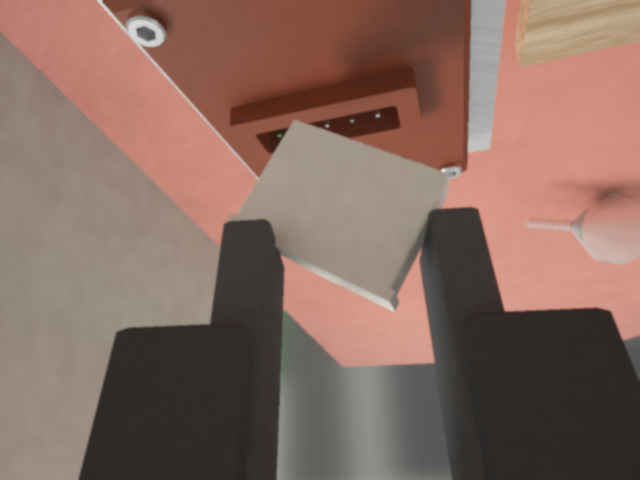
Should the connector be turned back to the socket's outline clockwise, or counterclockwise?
counterclockwise

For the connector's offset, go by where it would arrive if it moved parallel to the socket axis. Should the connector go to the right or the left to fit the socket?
It should go to the left.

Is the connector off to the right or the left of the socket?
It's off to the right.

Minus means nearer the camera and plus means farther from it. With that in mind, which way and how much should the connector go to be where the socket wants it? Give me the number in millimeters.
+12.4 mm

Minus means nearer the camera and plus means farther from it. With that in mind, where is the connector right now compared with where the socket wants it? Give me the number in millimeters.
-12.4 mm

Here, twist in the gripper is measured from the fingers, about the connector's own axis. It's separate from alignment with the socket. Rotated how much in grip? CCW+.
+12°

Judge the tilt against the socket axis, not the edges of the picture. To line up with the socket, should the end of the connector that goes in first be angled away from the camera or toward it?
away

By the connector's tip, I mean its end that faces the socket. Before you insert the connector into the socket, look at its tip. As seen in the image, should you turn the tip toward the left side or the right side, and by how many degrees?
The left side, 31 degrees

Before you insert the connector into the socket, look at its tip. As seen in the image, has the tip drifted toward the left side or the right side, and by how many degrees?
The right side, 31 degrees
